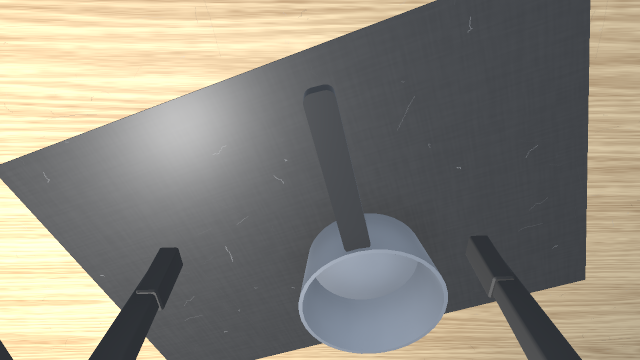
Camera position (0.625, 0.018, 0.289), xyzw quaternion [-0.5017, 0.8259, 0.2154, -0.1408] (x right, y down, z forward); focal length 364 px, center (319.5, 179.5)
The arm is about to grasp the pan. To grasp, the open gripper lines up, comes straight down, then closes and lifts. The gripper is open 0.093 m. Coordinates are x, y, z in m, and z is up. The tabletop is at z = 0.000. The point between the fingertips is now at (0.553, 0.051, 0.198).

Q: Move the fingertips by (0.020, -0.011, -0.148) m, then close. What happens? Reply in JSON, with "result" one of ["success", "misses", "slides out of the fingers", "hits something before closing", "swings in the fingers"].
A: {"result": "misses"}
